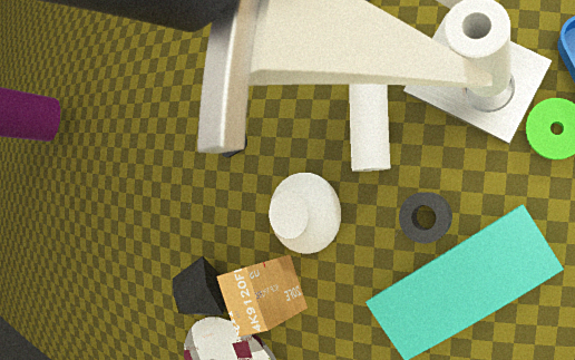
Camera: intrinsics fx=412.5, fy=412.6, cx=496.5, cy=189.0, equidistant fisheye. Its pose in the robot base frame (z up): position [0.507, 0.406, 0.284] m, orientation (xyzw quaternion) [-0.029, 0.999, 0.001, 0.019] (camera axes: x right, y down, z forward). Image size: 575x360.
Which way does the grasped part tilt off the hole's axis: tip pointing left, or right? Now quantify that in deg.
0°
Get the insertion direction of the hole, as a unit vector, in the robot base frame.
[0.00, 0.00, -1.00]
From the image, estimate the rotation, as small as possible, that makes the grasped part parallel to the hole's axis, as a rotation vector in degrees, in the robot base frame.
[0, 0, 0]
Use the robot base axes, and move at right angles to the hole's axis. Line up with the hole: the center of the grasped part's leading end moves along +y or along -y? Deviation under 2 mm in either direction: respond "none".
-y
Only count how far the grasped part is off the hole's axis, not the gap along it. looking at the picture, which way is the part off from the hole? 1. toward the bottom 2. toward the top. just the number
1
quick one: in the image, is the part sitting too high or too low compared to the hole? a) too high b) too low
b
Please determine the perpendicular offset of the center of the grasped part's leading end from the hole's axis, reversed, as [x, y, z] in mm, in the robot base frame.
[1.7, -2.6, 0.0]
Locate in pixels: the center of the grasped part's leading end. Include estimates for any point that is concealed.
(487,74)
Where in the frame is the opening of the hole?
(488,86)
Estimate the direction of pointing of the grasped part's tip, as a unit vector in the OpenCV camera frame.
[0.04, -0.01, 1.00]
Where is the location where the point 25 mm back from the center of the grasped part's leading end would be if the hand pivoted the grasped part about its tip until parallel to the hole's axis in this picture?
(484,61)
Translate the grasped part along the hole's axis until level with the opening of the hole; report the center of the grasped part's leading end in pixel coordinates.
(490,90)
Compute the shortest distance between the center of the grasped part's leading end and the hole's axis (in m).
0.0031
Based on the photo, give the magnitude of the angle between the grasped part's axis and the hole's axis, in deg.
0
